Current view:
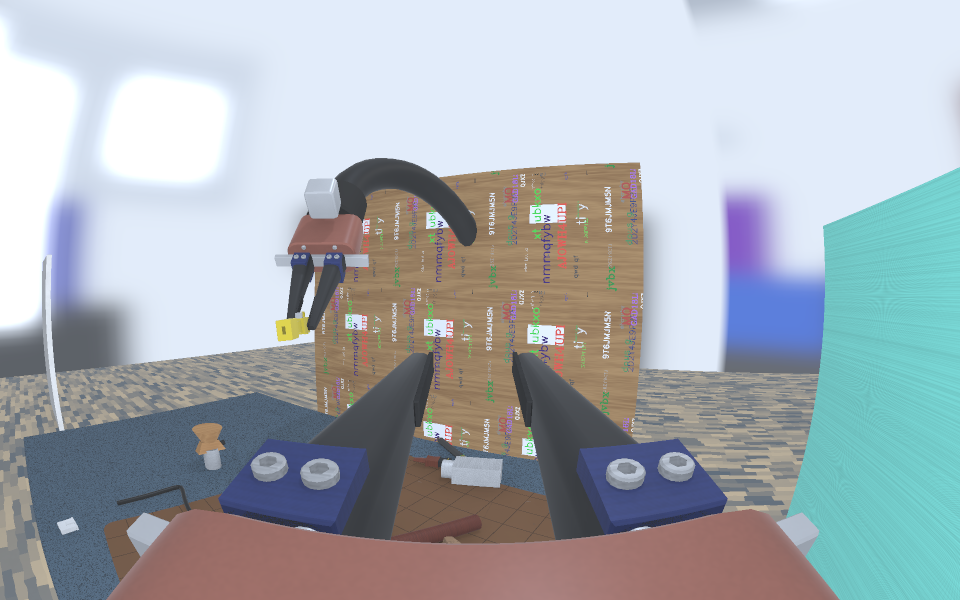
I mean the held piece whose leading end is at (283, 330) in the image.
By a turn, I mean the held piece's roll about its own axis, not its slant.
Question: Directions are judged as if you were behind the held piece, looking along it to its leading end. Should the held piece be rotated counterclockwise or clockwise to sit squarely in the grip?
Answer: counterclockwise
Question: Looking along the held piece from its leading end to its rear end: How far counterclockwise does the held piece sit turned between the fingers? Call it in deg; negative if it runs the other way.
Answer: 7
